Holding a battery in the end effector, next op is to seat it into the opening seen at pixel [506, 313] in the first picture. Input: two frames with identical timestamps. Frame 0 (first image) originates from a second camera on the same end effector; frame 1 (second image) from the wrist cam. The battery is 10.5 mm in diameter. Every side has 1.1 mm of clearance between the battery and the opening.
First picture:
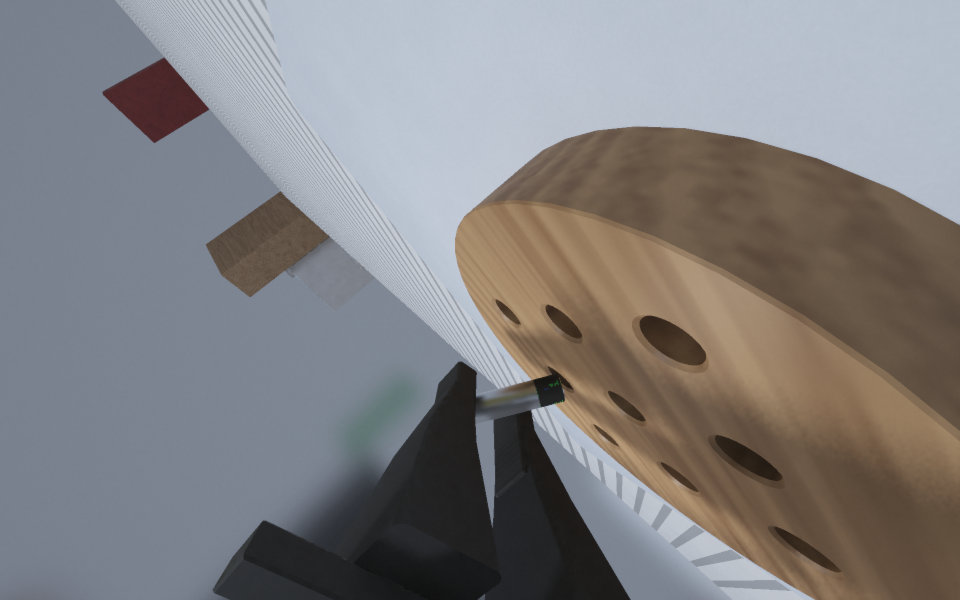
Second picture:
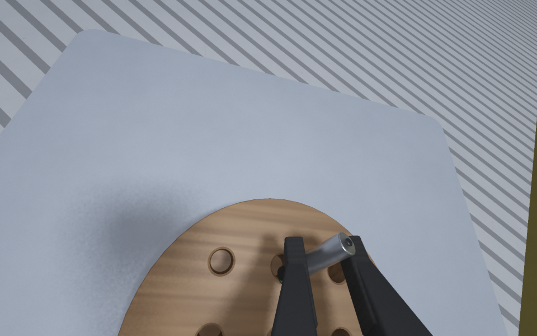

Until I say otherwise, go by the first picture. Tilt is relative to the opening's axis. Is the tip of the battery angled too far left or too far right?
Too far right
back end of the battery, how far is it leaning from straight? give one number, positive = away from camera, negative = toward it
+11°
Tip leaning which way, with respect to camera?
Toward the camera.
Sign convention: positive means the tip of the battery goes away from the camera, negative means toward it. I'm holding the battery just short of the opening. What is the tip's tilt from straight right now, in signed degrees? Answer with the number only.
-11
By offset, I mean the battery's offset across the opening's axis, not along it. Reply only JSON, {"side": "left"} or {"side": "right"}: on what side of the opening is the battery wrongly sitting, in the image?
{"side": "right"}
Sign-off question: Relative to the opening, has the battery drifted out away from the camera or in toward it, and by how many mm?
Out away from the camera, 12.1 mm
